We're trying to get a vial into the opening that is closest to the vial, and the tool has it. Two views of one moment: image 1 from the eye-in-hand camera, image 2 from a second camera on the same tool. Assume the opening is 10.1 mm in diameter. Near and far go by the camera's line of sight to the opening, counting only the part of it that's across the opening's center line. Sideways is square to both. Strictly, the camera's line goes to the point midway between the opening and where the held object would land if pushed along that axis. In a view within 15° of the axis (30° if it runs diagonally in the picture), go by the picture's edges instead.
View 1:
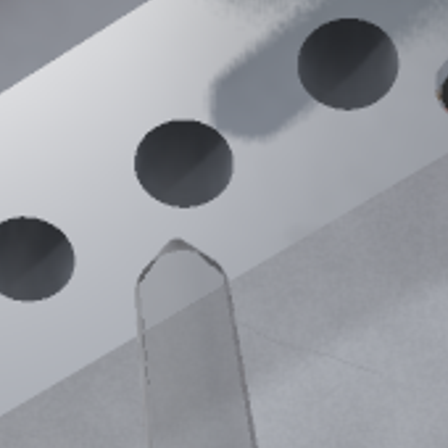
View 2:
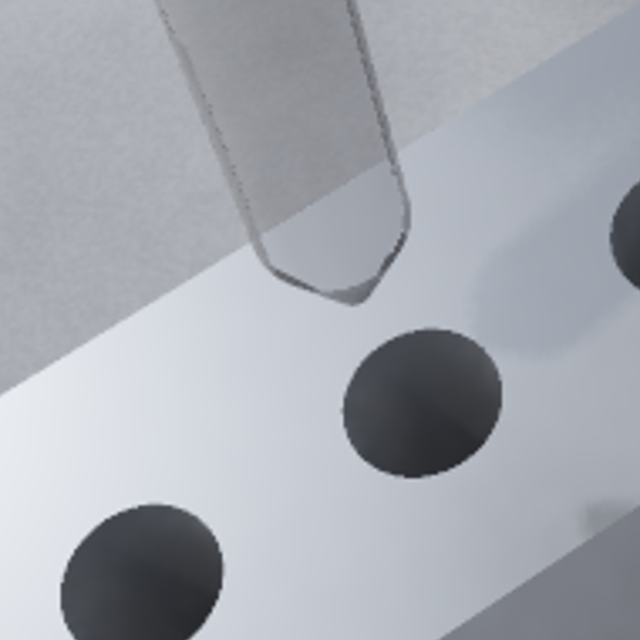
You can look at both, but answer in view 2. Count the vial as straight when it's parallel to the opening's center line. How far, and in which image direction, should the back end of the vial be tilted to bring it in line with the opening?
6° to the left
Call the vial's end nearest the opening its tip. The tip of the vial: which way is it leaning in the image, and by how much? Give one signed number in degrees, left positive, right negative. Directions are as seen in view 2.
6°
